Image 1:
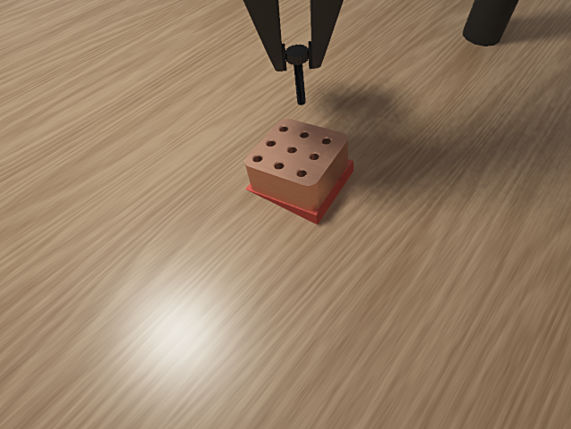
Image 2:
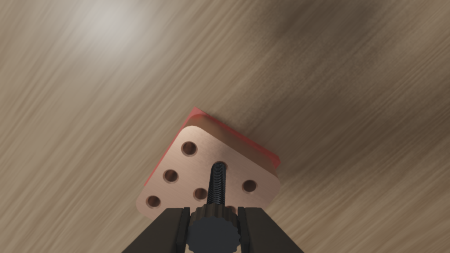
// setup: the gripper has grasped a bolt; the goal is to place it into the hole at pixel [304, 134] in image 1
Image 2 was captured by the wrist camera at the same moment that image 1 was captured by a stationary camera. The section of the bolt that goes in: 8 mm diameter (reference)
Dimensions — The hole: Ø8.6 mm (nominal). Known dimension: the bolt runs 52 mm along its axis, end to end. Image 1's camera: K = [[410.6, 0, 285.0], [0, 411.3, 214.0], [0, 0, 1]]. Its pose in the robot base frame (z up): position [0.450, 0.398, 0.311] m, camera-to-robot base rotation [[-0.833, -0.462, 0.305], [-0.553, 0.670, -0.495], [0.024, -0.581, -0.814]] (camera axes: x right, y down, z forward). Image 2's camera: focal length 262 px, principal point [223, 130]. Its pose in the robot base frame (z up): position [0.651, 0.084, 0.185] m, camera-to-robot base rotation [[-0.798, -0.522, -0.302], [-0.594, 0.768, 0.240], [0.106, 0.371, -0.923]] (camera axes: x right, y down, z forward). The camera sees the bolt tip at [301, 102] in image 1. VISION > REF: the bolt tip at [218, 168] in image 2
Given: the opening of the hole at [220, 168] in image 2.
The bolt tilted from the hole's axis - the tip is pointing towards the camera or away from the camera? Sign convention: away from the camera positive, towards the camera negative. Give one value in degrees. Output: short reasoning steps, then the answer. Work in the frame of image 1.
Tip at [301, 102]
50 mm back along its center line: [296, 52]
If it were straight, that would be at [296, 51]
The difference has a component of 1.4 px towards the camera
At about 0.61 px/mm, that's 1.4 / 0.61 = 2.3 mm
Its back end leans asin(2.3 / 50) = 3° that way, so its tip points away from the camera
Answer: 3
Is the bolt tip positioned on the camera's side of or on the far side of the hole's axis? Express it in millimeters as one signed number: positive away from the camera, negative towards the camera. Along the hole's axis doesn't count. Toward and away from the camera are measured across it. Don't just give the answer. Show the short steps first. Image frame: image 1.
Image 1: tip at [301, 102], hole at [304, 134]
Image 2: tip at [218, 168], hole at [220, 168]
Let g be the gap along the axis, d the offset away from image 1's camera, and s the offset to the right in image 1
s ≈ 0.4 mm
In image 1 it looks 28.6 mm out along the axis: 0.78 g + 0.62 d = 28.6
In image 2 it looks 0.3 mm out along the axis: 0.42 g - 0.9 d - 0.09 s = 0.3
Solving: g = 27.0 mm, d = 12.2 mm
Answer: 12.2
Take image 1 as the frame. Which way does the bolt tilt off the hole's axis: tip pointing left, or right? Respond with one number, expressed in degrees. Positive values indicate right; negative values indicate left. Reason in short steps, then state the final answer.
Tip at [301, 102]
50 mm back along its center line: [296, 52]
If it were straight, that would be at [296, 51]
The difference has a component of 0.8 px right
At about 1.21 px/mm, that's 0.8 / 1.21 = 0.7 mm
Its back end leans asin(0.7 / 50) = 1° that way, so its tip points left
Answer: -1
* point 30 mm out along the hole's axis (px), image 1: [301, 107]
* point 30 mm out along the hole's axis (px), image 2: [217, 192]
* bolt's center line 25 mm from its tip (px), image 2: [216, 195]
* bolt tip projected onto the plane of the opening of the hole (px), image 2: [220, 150]
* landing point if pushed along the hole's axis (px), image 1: [304, 126]
